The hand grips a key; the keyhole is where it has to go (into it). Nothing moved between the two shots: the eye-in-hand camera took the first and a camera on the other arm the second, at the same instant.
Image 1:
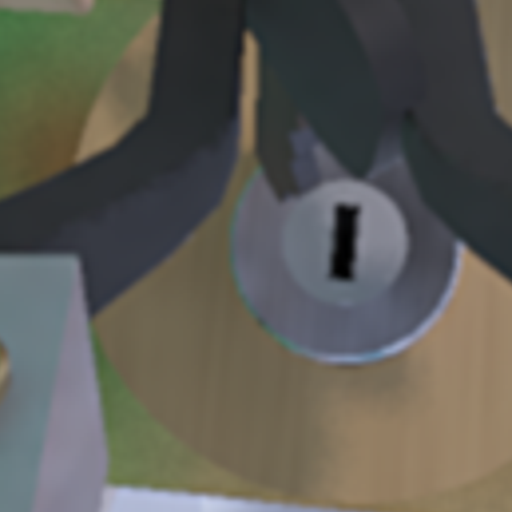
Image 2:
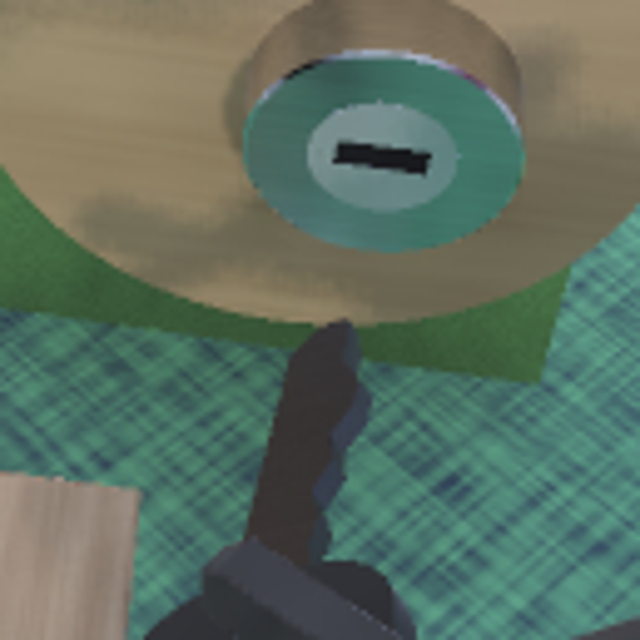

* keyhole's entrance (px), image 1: (344, 242)
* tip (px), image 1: (284, 188)
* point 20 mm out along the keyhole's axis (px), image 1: (335, 212)
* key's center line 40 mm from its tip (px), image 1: (299, 27)
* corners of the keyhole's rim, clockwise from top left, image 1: (334, 202), (360, 204), (354, 282), (327, 280)
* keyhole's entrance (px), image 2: (382, 157)
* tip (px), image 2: (341, 331)
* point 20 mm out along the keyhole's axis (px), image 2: (377, 313)
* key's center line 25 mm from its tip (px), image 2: (295, 527)
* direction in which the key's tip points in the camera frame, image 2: [0.27, -0.48, 0.83]
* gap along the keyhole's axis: 17.5 mm
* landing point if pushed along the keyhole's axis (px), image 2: (348, 195)
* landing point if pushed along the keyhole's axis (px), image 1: (297, 216)
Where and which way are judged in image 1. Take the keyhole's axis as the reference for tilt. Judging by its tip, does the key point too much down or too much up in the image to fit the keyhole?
down
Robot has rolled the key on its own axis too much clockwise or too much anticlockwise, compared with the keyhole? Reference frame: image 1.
anticlockwise
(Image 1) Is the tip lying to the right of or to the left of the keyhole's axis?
left
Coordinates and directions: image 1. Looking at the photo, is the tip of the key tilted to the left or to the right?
To the left.
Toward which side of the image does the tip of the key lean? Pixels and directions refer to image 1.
Left
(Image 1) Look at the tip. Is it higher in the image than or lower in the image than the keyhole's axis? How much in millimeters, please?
higher, 3.1 mm
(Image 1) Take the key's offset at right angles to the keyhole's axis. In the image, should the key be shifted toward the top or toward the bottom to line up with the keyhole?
Toward the bottom
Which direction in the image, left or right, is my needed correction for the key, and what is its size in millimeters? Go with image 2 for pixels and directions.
Right, 3.1 mm
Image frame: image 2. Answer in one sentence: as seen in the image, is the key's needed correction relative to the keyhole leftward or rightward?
Its needed correction is rightward.
